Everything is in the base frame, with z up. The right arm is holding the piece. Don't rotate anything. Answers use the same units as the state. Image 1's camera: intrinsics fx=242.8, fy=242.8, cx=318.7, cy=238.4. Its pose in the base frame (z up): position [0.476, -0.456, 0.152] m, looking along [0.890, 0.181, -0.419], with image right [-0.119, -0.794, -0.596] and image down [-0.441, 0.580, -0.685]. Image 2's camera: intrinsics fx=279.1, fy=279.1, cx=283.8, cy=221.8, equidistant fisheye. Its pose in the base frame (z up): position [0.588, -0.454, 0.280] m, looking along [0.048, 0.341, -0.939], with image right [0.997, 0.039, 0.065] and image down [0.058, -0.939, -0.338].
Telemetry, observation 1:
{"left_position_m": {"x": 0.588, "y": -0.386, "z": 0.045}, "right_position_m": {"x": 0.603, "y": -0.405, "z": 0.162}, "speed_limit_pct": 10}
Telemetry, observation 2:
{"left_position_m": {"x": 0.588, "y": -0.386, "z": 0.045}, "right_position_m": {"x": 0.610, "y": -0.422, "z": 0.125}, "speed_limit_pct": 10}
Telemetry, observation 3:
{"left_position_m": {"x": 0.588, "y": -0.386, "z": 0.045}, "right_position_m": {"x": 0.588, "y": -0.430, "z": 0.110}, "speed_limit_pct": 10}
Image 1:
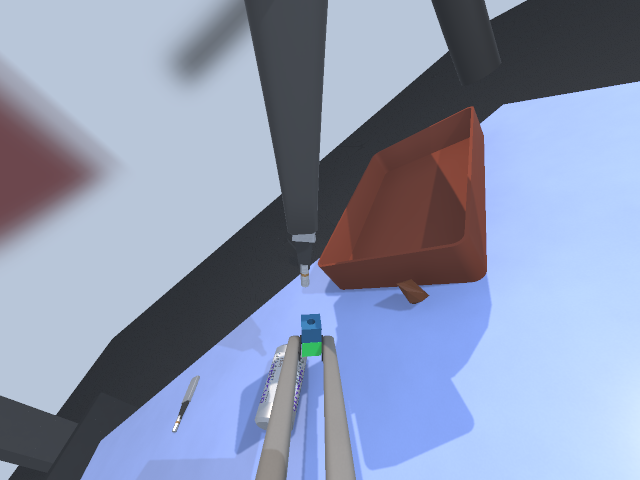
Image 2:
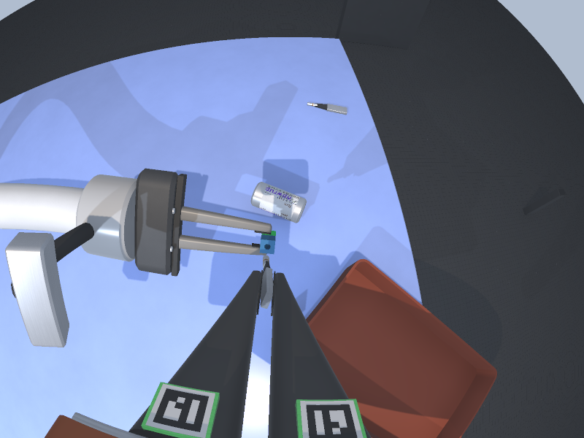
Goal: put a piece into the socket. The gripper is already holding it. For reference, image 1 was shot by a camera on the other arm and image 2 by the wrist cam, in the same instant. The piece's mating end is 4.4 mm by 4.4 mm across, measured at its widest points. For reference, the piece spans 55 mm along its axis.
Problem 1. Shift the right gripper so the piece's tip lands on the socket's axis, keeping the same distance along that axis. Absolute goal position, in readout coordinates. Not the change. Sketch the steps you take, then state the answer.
Now at {"x": 0.588, "y": -0.430, "z": 0.110}
Move by {"x": 0.000, "y": -0.002, "z": -0.002}
x: 0.588 + 0.000 = 0.588
y: -0.430 - 0.002 = -0.432
z: 0.110 - 0.002 = 0.108
Answer: {"x": 0.588, "y": -0.432, "z": 0.108}
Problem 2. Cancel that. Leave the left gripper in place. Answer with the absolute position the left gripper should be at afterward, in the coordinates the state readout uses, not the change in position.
{"x": 0.588, "y": -0.386, "z": 0.045}
